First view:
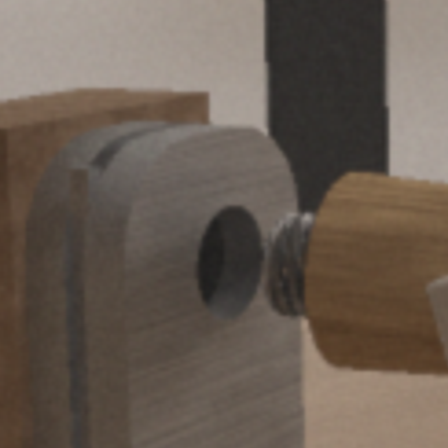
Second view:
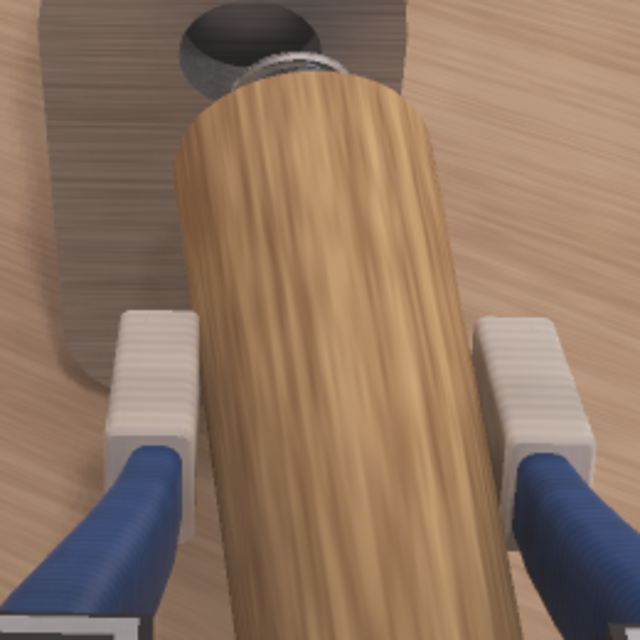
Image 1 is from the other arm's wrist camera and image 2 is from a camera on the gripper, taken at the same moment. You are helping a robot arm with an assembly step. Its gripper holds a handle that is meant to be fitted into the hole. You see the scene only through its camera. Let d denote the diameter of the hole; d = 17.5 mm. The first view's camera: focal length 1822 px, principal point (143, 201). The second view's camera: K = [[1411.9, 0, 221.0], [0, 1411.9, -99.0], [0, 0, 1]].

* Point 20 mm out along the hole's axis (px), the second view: (250, 178)
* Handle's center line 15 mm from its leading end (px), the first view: (375, 273)
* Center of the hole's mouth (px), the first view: (231, 262)
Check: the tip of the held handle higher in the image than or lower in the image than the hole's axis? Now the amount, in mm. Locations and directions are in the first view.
0.6 mm higher
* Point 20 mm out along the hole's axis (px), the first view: (344, 275)
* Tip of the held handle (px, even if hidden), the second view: (291, 97)
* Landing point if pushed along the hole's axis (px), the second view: (290, 60)
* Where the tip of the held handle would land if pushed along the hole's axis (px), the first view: (249, 260)
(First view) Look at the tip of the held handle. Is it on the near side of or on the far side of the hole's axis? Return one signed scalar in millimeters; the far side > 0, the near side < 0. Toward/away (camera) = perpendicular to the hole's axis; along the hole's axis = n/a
+4.9
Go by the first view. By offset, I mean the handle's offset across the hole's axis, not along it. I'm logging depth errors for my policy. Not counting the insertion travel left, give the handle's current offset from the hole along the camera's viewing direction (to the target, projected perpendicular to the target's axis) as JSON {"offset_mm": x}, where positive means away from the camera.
{"offset_mm": 4.9}
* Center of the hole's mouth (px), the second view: (250, 56)
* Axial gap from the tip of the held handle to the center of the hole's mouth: 6.5 mm
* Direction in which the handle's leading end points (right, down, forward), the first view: [-0.84, -0.07, 0.54]
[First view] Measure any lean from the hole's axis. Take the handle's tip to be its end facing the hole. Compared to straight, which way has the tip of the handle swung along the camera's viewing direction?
Toward the camera
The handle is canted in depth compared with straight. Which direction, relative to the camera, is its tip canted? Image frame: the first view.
Toward the camera
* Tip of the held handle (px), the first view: (285, 264)
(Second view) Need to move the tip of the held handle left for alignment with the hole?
Yes
